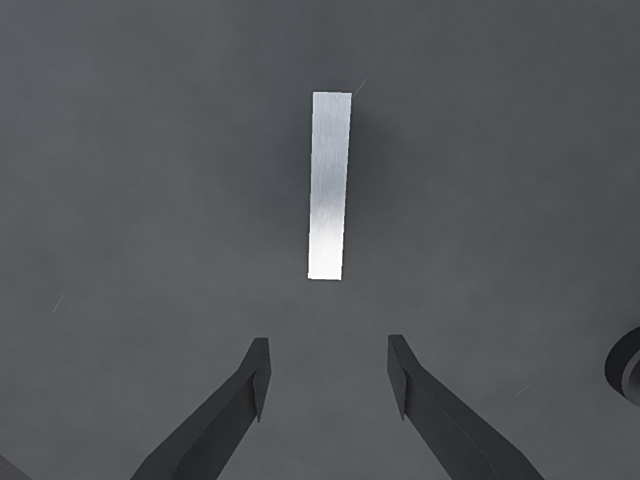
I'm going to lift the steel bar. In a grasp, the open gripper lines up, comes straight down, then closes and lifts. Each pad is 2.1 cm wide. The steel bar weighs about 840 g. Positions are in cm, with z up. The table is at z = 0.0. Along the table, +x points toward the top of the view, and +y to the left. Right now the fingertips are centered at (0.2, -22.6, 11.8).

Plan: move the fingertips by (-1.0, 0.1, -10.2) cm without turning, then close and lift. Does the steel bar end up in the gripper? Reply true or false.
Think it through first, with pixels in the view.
Open fingertips: (291, 286) and (359, 284)
Their height above the table: 1.5 cm
Way in: clear.
Between the pads: nothing. They close 0.2 cm to the side of it.
Answer: false

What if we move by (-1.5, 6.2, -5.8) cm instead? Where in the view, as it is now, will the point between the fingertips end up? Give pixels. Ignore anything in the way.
(241, 318)

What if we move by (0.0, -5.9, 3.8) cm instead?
(485, 422)

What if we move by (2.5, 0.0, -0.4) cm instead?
(328, 306)

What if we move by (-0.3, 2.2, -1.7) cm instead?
(289, 338)

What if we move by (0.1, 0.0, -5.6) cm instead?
(326, 299)

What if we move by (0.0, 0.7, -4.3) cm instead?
(316, 310)

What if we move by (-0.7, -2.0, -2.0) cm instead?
(361, 341)

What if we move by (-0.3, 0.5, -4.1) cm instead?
(319, 316)
